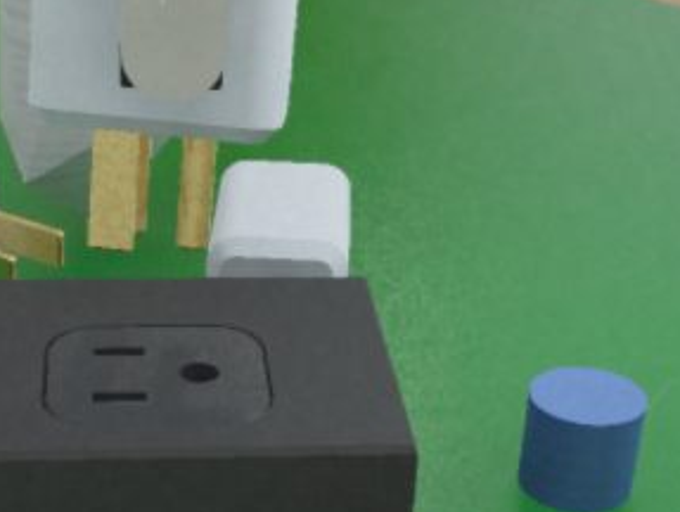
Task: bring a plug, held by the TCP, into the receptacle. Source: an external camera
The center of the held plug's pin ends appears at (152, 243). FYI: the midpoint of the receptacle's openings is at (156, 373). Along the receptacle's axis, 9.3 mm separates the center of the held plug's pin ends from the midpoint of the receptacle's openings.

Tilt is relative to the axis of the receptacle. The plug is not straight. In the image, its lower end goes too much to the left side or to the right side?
left
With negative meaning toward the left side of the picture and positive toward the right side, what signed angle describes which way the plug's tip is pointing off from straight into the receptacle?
-4°
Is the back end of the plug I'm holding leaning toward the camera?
No.
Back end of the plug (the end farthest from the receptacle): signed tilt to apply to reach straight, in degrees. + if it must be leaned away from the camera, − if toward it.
-11°
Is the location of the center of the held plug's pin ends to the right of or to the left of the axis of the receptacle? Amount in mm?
1 mm left
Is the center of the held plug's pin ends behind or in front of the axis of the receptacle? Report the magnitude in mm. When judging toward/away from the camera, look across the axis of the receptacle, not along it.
22 mm behind
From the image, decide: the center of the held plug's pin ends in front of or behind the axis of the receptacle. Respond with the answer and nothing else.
Behind
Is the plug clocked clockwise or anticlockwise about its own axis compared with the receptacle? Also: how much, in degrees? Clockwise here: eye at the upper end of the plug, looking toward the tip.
9° clockwise
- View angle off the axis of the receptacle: 61°
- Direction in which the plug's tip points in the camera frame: [-0.09, 0.93, 0.37]
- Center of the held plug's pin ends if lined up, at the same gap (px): (156, 312)
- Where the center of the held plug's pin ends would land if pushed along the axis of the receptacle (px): (152, 300)
